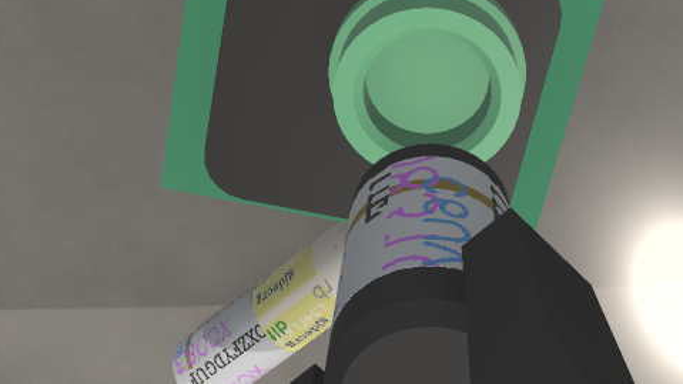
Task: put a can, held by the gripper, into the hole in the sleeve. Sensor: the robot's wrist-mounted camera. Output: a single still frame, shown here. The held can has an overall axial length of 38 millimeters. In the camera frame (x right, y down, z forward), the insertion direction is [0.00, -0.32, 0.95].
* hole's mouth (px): (427, 97)
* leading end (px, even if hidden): (430, 207)
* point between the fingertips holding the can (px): (427, 343)
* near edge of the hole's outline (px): (427, 36)
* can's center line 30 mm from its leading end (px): (430, 346)
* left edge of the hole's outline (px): (362, 96)
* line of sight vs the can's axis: 32.6°
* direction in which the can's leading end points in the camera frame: [0.00, -0.32, 0.95]
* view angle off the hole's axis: 25.1°
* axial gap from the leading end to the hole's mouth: 40.5 mm
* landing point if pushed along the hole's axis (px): (430, 94)
